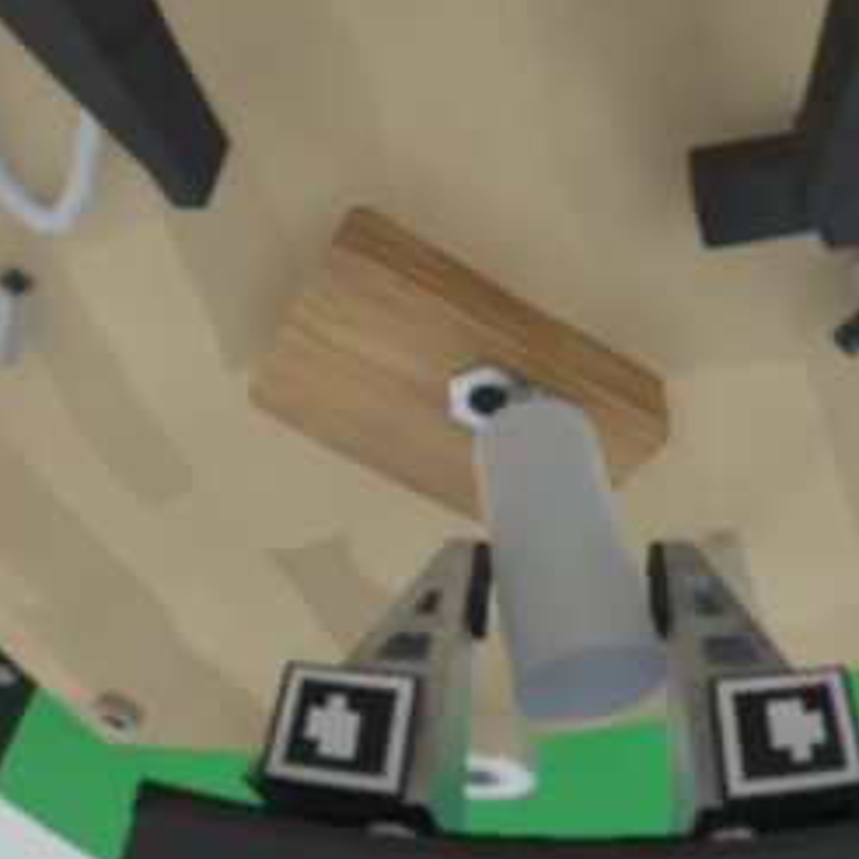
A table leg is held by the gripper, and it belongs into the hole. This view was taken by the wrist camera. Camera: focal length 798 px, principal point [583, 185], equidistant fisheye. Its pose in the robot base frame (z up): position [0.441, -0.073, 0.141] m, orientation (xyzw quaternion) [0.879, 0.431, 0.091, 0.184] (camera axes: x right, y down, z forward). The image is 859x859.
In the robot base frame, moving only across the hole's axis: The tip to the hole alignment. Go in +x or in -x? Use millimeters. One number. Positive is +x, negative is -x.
-4.2

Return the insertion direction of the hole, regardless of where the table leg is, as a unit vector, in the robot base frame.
[0.00, 0.00, -1.00]

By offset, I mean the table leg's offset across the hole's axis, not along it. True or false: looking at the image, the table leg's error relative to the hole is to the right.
True

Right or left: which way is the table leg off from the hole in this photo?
It's off to the right.

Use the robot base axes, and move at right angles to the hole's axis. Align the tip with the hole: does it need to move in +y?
no

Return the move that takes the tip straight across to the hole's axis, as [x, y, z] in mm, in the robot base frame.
[-4.2, -5.8, 0.0]

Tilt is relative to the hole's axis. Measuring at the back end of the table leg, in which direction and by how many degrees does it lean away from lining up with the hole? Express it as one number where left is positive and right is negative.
-11°

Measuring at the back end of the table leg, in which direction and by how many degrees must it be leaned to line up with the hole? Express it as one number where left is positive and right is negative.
+11°

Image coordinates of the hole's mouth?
[489, 400]

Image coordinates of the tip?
[525, 404]

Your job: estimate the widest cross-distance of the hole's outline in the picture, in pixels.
45

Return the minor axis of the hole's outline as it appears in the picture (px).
34

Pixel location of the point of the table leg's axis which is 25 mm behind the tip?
[545, 496]

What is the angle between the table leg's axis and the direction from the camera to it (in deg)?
41

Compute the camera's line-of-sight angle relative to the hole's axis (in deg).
40

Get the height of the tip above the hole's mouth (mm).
1.2

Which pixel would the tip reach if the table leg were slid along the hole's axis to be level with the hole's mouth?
[525, 400]

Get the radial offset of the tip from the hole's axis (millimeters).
7.2
